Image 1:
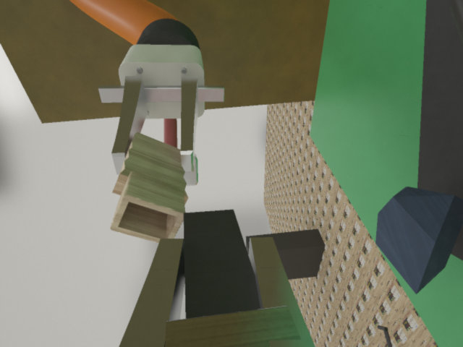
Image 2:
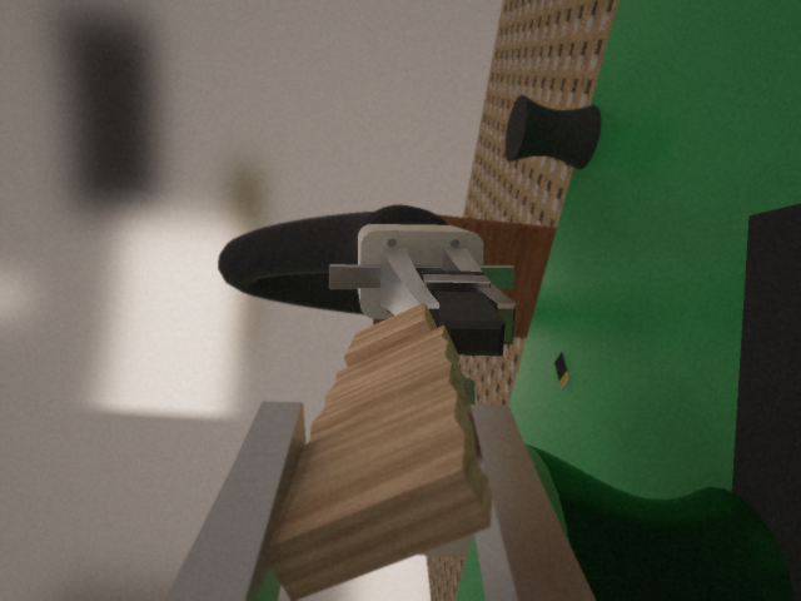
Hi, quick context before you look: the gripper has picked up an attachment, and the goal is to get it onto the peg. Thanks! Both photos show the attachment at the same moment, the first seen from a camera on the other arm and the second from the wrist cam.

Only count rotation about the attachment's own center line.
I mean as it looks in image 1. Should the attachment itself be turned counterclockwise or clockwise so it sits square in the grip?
Counterclockwise
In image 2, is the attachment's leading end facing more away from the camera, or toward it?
Away
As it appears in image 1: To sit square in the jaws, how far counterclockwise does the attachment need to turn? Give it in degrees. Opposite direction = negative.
26.7
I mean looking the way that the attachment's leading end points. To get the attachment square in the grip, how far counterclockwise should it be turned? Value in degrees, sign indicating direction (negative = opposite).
-26.7
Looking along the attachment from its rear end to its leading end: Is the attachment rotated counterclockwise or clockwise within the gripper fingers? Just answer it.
Counterclockwise
